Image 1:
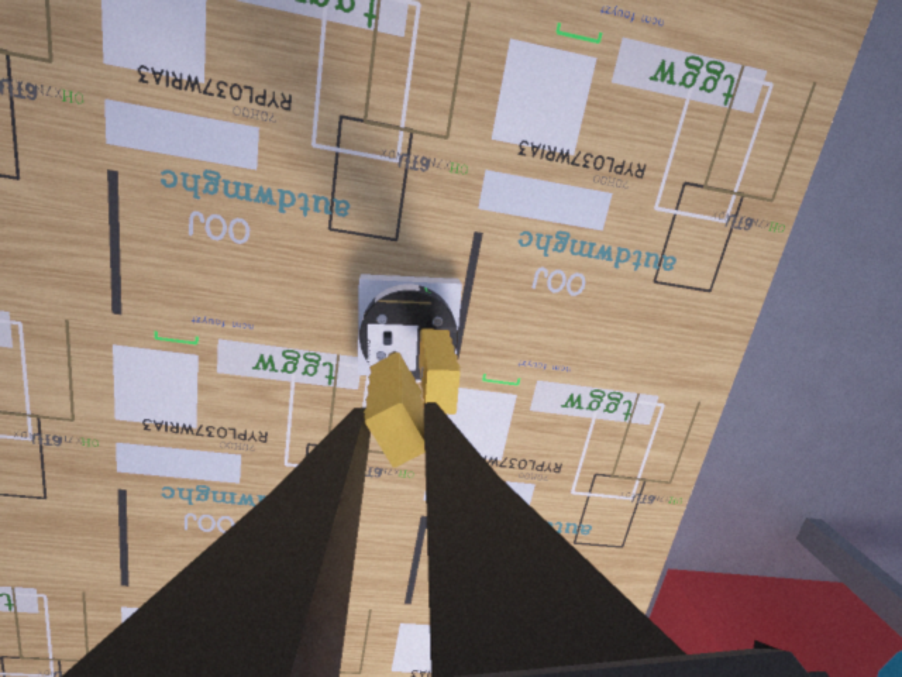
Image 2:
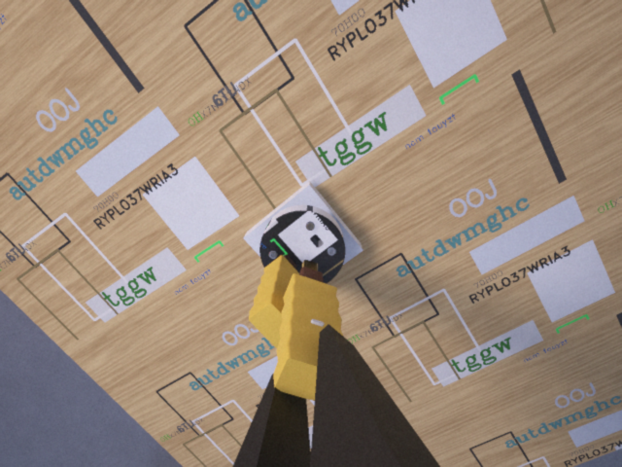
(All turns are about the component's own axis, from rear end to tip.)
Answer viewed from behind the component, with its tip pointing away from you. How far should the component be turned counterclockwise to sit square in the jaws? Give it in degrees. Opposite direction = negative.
-23
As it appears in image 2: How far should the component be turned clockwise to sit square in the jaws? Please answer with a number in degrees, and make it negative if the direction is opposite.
+23
